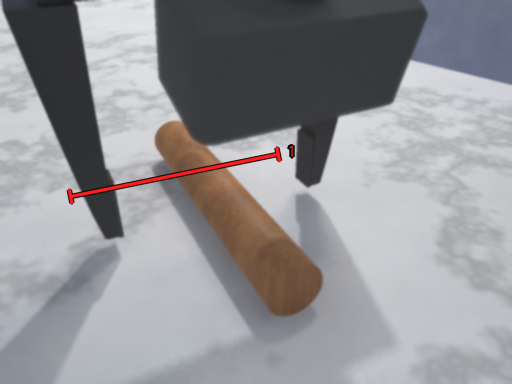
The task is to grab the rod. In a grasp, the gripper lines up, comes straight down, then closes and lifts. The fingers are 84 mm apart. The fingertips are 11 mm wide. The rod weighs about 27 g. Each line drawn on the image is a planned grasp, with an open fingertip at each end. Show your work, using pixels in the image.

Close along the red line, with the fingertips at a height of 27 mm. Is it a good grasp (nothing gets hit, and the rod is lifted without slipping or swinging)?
Open fingertips: (70, 196) and (278, 154)
Way in: clear.
Between the pads: nothing. They close 6 mm short of it.
Answer: No.
